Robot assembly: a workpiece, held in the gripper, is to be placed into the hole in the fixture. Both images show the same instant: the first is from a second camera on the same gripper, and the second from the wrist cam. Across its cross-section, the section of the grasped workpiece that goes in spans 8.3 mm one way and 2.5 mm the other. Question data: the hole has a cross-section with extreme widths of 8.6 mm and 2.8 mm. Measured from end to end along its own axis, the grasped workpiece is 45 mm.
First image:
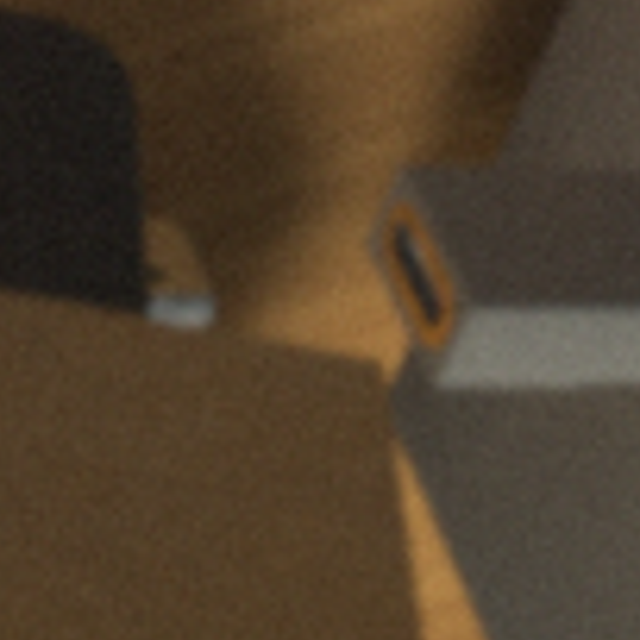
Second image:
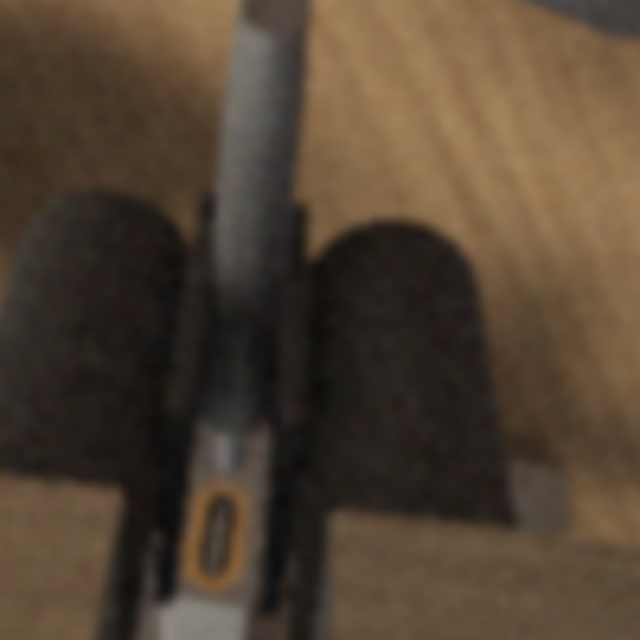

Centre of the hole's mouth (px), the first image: (418, 274)
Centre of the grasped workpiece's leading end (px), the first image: (192, 271)
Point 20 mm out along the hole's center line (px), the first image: (122, 271)
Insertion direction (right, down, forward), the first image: [0.95, 0.01, 0.31]
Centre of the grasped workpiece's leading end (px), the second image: (233, 430)
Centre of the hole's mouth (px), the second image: (217, 535)
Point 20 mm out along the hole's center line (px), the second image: (232, 392)
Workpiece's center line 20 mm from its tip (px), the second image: (250, 261)
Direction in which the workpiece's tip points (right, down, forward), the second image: [-0.06, 0.77, 0.63]
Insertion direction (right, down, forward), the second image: [-0.07, 0.77, 0.63]
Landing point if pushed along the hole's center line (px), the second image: (222, 539)
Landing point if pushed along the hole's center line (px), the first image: (422, 273)

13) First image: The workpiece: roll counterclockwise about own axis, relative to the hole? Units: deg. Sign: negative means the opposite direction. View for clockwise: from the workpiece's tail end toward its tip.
3.1

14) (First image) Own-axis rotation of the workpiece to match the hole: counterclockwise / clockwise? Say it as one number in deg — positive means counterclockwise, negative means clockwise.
-3.1
